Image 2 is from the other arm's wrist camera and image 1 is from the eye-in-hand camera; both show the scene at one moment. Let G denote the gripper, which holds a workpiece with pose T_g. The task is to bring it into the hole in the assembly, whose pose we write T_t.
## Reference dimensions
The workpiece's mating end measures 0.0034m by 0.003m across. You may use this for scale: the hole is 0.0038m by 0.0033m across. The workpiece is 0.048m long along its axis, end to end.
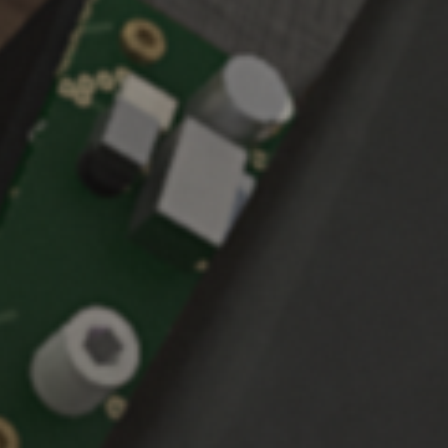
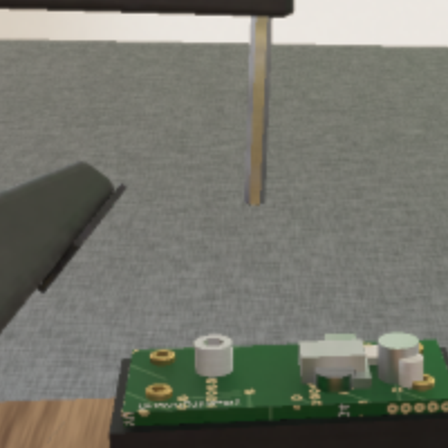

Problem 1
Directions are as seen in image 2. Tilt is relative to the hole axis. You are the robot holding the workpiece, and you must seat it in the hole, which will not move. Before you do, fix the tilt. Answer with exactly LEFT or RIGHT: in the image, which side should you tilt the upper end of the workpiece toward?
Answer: LEFT

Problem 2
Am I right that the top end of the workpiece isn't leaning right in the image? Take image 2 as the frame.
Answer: No

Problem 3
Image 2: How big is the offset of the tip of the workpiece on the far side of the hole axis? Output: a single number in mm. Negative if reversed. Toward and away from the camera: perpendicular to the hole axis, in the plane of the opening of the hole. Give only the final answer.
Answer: 0.1

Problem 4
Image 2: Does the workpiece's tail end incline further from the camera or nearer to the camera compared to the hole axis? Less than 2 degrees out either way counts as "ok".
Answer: ok

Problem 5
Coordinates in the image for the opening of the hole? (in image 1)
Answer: (103, 346)

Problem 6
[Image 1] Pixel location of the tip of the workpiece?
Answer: (306, 107)

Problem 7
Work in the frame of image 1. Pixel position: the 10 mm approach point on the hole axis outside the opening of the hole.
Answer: (175, 283)

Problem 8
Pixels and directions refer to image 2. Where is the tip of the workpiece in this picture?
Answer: (254, 203)

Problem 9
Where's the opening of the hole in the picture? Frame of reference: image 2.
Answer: (213, 342)

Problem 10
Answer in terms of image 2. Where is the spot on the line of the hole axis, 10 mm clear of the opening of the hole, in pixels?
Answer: (210, 288)

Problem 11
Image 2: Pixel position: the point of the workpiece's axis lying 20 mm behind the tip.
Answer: (259, 82)

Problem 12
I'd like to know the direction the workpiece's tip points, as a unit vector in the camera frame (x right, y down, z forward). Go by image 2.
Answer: [-0.11, 0.92, 0.38]

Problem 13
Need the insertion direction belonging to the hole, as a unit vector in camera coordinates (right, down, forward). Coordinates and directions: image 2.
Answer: [-0.05, 0.91, 0.41]

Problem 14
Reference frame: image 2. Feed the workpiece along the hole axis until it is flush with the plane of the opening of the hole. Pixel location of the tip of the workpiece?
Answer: (258, 340)

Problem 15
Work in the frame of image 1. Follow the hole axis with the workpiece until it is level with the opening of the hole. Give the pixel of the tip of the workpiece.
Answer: (127, 267)

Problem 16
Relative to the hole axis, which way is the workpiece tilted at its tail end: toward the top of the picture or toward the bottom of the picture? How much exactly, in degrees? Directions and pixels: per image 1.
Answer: Can't tell exactly from this view: probably between 20 degrees up and 8 degrees down. I'd look again from closer, or from another side.
